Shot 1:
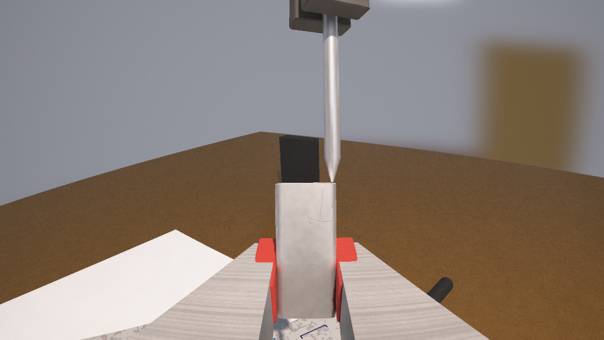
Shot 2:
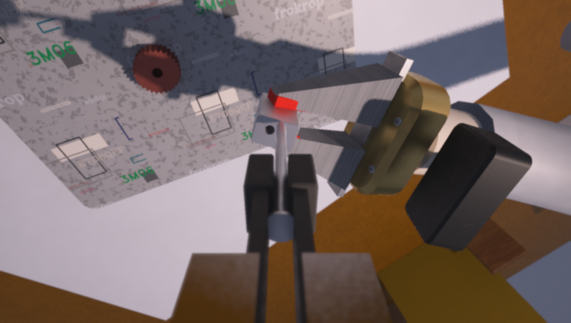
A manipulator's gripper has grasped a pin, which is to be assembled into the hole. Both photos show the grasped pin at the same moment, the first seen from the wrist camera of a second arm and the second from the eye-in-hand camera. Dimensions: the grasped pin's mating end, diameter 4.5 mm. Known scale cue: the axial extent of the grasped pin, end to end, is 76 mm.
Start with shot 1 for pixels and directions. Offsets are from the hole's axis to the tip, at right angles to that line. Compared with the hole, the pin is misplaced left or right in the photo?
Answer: Right

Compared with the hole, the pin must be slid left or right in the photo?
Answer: Left

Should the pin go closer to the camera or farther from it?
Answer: Farther

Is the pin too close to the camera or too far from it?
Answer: Too close
